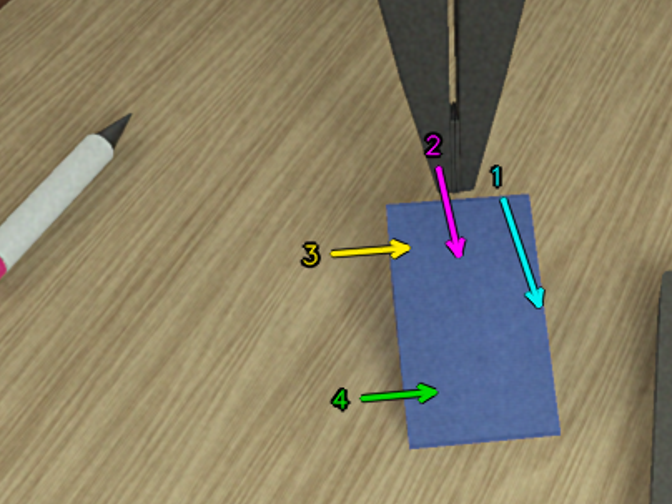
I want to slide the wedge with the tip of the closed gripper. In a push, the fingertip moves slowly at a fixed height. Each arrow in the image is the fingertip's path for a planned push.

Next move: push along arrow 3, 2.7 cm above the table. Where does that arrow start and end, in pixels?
From [333, 253] to [406, 248]

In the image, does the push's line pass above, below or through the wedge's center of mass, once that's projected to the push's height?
Above it

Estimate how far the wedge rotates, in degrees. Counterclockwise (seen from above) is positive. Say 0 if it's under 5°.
-14
